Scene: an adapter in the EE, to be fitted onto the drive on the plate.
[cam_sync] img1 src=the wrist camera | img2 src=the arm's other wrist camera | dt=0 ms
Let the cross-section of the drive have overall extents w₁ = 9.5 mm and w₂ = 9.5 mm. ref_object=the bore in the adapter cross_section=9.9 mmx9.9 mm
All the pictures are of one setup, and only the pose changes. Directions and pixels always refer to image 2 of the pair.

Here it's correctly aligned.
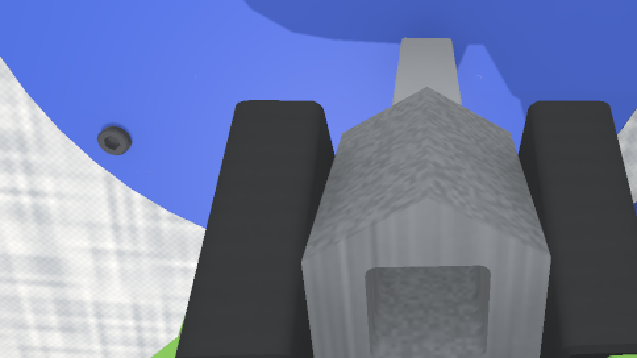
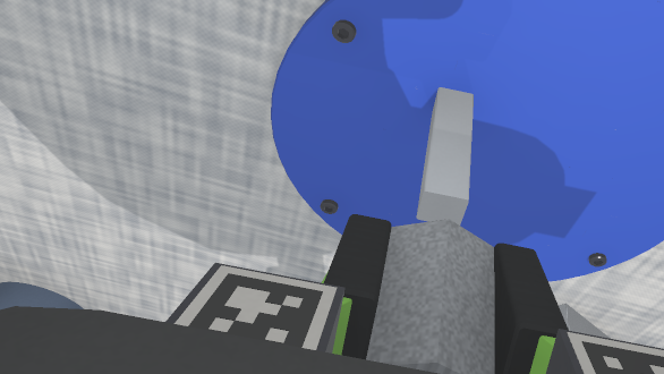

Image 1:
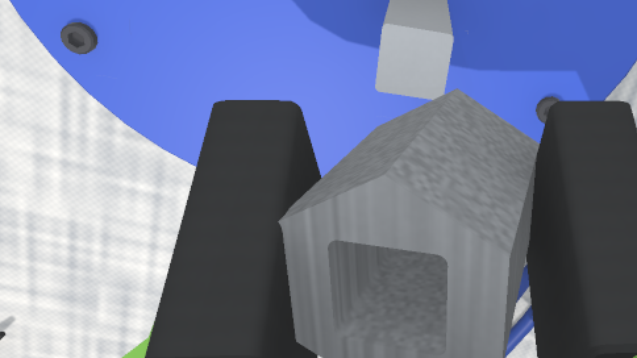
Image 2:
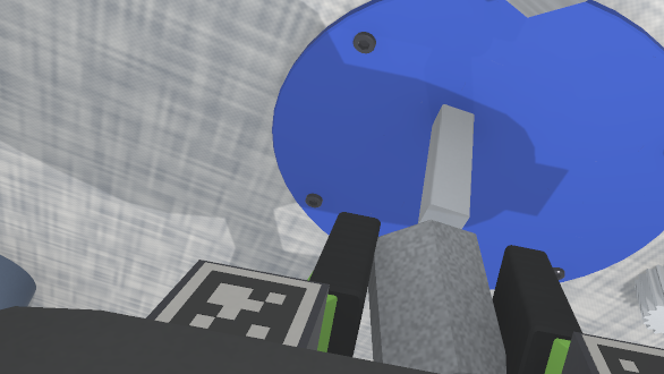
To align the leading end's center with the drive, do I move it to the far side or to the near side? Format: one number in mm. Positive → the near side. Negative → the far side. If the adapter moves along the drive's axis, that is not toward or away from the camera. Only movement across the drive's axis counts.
-10
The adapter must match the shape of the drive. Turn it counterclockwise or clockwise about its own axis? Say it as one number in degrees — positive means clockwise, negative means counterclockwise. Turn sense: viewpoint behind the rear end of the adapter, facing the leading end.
9
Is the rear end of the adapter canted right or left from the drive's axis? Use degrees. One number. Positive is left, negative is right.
-15
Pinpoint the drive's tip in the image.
[443, 222]
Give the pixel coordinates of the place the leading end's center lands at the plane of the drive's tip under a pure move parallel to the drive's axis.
[428, 190]

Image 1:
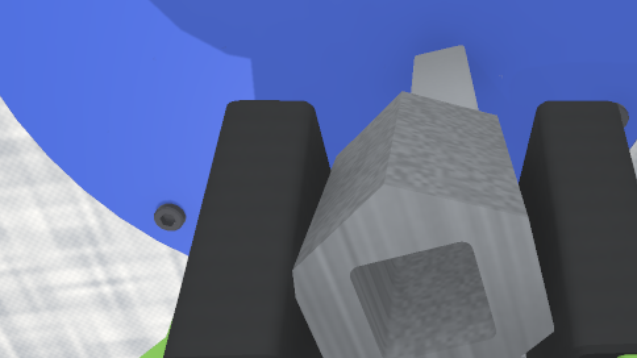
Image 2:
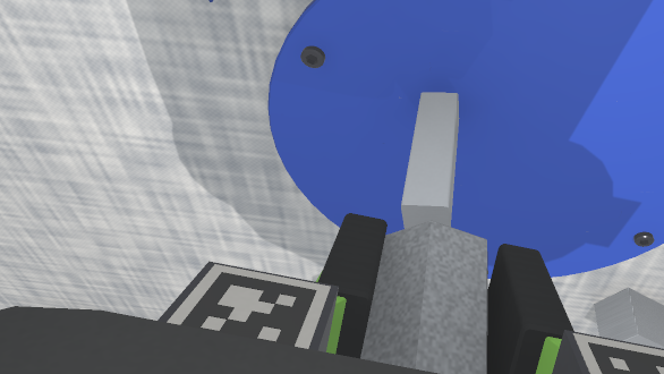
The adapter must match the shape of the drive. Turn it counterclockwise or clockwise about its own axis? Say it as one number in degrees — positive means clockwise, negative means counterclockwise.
2
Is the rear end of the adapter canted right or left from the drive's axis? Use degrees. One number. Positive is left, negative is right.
0
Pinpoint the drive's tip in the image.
[426, 220]
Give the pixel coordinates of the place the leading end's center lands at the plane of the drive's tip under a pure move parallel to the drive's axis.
[439, 221]

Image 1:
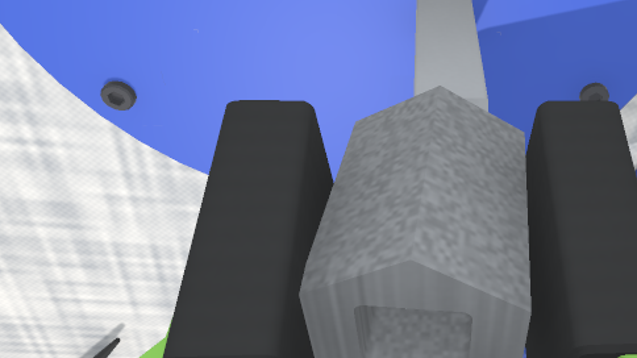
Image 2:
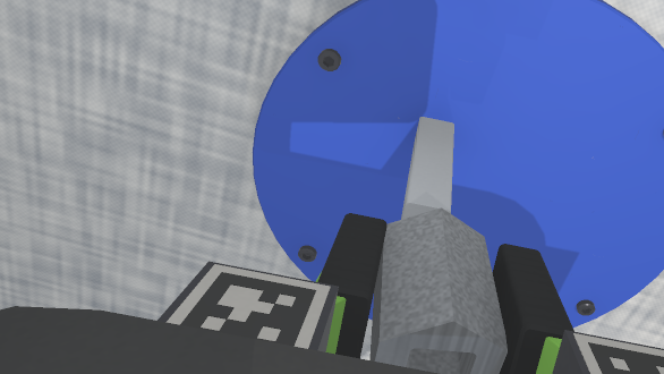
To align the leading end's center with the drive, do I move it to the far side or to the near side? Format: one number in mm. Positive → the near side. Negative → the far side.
0
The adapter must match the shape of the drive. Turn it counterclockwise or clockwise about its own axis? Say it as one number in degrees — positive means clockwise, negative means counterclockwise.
0
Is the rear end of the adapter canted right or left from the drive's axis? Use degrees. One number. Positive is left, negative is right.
-7
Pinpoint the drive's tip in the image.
[424, 223]
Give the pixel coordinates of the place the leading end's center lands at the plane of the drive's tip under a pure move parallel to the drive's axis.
[431, 225]
